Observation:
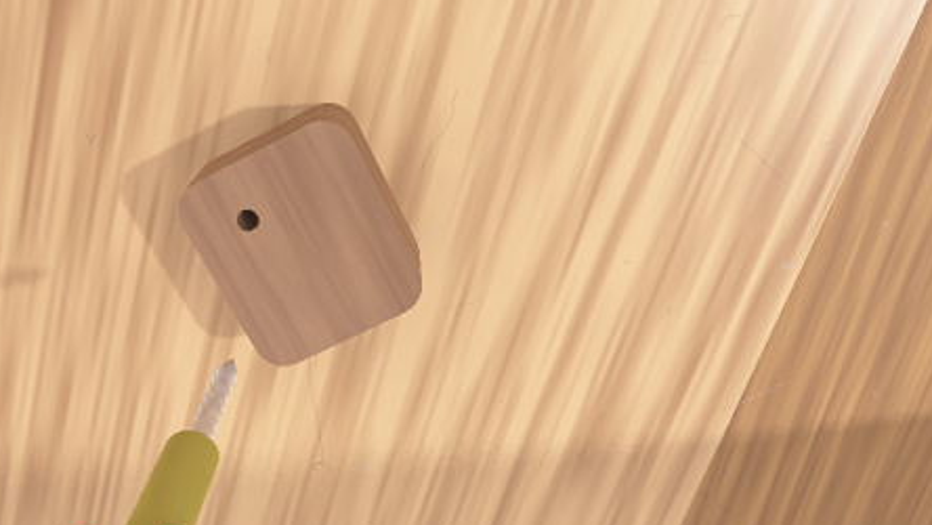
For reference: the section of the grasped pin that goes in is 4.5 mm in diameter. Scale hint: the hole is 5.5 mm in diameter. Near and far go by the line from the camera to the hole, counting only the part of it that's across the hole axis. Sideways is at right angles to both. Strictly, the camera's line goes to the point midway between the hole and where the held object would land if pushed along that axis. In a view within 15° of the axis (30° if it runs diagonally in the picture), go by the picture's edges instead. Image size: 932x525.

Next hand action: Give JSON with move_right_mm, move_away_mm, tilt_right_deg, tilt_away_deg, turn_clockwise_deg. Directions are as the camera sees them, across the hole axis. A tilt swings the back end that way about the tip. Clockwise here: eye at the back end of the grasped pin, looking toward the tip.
{"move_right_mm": -9.0, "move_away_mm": -13.1, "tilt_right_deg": 1, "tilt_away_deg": -3, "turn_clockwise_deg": 0}

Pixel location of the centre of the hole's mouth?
[247, 220]

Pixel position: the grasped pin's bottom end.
[232, 360]

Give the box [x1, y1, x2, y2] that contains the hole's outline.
[236, 210, 258, 231]

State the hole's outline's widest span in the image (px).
22 px

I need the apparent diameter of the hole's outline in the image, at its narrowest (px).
21 px

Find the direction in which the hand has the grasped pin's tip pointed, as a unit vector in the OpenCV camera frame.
[0.04, -0.47, 0.88]

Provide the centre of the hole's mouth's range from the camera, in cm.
27.9 cm

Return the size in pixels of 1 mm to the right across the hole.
4.0

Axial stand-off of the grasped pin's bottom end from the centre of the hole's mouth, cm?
5.60 cm

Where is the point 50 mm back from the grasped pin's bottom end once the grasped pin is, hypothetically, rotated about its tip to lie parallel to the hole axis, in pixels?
[193, 468]

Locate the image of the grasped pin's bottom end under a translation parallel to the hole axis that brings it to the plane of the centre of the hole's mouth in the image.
[261, 280]
